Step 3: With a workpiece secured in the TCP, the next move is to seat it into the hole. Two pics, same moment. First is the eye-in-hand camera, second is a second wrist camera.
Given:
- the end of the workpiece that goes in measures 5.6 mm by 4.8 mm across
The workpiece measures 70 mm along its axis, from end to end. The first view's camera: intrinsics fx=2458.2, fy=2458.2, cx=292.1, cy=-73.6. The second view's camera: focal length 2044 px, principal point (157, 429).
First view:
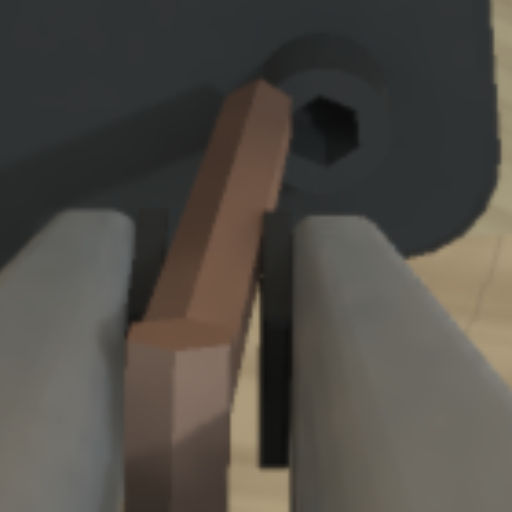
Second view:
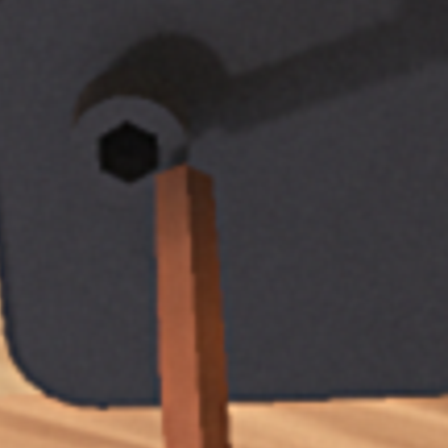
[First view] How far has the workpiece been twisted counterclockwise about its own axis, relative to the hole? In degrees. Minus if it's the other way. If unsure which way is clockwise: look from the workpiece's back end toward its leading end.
-7

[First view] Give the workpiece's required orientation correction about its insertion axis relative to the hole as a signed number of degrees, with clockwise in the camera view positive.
-7°

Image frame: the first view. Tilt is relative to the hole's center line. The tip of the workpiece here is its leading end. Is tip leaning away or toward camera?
away

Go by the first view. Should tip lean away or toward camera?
toward

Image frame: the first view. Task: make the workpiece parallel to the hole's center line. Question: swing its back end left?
No

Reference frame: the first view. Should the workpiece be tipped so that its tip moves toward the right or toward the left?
Its tip should move toward the left.

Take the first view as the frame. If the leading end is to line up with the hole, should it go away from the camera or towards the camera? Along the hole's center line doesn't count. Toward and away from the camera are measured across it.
Away
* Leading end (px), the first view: (258, 114)
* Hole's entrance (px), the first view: (323, 131)
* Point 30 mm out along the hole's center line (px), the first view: (335, 331)
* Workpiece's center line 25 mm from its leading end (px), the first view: (236, 190)
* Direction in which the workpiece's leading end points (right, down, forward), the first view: [0.04, -0.12, 0.99]
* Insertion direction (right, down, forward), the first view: [-0.01, -0.35, 0.94]
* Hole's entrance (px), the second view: (128, 153)
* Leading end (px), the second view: (183, 186)
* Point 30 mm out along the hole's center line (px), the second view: (112, 323)
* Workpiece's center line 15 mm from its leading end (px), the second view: (189, 304)
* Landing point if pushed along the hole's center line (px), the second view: (183, 178)
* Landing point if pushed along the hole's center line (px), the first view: (258, 105)
